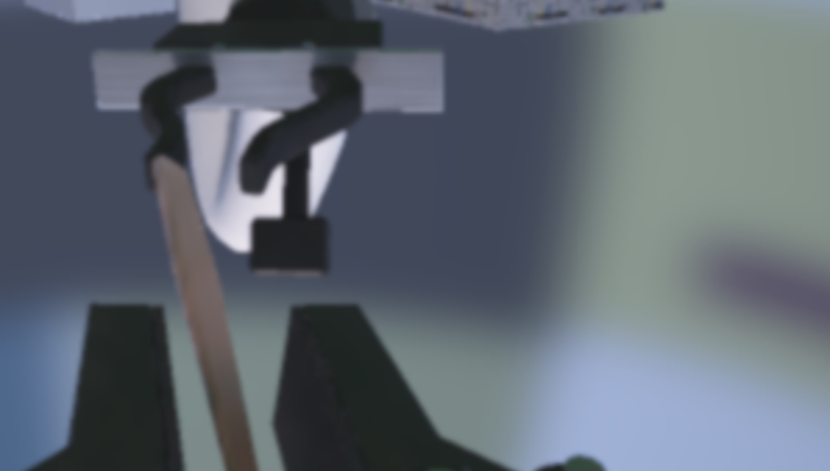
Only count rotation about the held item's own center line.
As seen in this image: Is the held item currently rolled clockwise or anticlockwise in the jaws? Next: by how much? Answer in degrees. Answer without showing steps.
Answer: 30 degrees clockwise
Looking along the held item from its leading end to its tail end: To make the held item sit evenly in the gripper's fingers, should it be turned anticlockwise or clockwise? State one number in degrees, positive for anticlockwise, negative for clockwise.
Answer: -30
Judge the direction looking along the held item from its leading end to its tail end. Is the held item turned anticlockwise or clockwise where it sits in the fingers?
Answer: anticlockwise
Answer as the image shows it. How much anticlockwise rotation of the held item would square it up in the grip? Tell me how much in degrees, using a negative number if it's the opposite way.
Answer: 30
